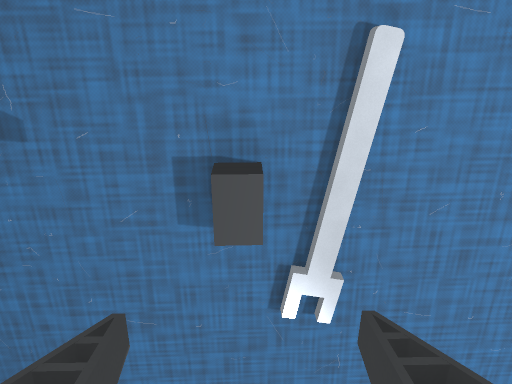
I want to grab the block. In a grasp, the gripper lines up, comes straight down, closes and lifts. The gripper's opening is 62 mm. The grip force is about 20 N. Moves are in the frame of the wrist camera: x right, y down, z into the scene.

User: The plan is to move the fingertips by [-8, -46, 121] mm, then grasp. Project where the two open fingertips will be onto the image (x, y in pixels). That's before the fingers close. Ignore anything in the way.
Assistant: [187, 177] and [289, 177]

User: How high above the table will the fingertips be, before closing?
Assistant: 11 mm

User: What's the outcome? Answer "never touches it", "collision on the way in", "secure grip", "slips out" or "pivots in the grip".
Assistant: secure grip

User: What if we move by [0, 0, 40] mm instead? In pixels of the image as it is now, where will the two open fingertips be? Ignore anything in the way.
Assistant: [166, 289] and [330, 287]

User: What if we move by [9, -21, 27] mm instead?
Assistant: [183, 237] and [364, 236]
